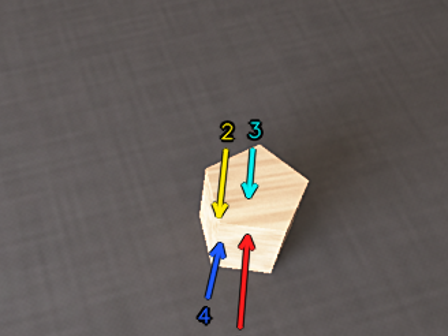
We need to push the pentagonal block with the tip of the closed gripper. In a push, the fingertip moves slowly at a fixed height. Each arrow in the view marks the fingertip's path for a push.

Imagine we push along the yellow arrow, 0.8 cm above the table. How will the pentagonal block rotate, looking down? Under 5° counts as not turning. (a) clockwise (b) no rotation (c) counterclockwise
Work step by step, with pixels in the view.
The push goes from (225, 150) to (218, 215).
In the view, it goes mostly down.
The center of mass is at (249, 212). Projected to the push's height, it's at (246, 225).
The push's line passes left of the center of mass.
Pushing down, left of the center of mass, turns it counterclockwise.
Answer: c
